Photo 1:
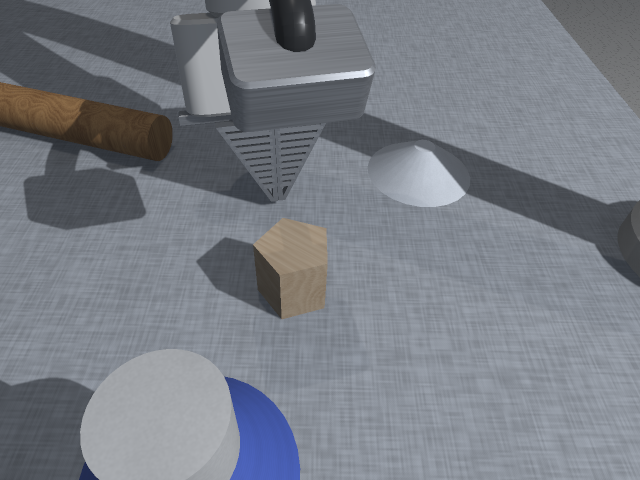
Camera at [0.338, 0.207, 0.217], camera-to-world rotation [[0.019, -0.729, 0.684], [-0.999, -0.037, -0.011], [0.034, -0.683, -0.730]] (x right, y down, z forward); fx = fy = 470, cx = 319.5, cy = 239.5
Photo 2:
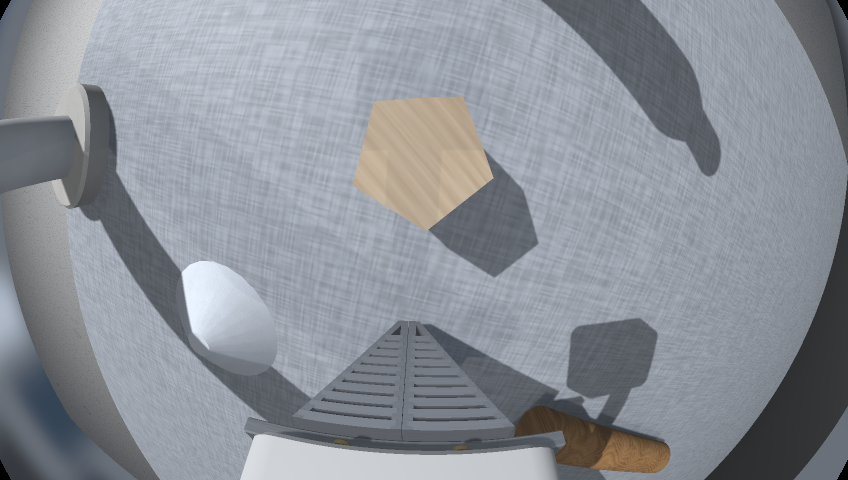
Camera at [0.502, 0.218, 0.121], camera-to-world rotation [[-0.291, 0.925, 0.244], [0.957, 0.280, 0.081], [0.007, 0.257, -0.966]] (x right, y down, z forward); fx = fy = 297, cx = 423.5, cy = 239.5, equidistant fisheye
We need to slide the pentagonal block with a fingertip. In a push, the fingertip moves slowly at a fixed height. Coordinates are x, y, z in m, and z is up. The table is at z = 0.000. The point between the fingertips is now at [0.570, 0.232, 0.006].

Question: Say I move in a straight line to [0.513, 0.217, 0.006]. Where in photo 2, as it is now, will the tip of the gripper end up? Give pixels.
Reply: [411, 190]

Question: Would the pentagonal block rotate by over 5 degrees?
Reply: No
